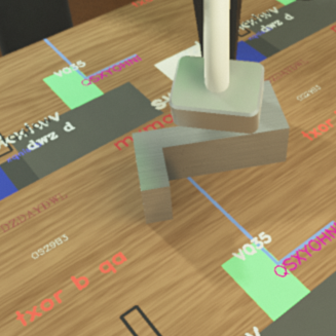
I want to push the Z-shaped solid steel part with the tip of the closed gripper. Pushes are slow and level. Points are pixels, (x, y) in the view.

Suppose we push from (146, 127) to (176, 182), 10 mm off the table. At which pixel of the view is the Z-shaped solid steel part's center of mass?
(211, 147)

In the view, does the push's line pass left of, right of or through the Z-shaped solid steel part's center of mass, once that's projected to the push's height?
Left of it

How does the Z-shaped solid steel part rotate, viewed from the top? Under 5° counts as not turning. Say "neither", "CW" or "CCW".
CCW
